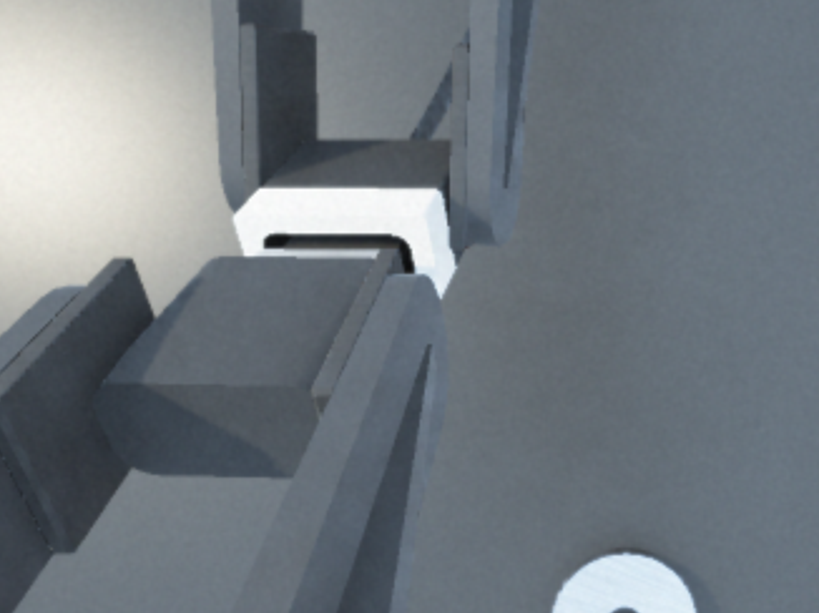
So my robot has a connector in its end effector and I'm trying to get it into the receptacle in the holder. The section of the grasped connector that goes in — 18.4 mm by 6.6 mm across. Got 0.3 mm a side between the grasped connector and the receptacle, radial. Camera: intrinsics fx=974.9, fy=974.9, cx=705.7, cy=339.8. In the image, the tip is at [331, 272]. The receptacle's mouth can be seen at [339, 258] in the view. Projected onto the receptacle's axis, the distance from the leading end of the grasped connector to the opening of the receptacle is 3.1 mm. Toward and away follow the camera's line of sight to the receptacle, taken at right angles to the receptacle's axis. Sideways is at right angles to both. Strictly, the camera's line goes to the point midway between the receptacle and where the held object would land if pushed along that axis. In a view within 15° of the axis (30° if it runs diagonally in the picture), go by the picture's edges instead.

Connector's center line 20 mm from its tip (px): [264, 369]
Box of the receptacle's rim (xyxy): [257, 232, 419, 284]
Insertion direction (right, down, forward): [0.04, -0.58, 0.82]
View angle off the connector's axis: 39°
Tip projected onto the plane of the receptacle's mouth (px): [339, 259]
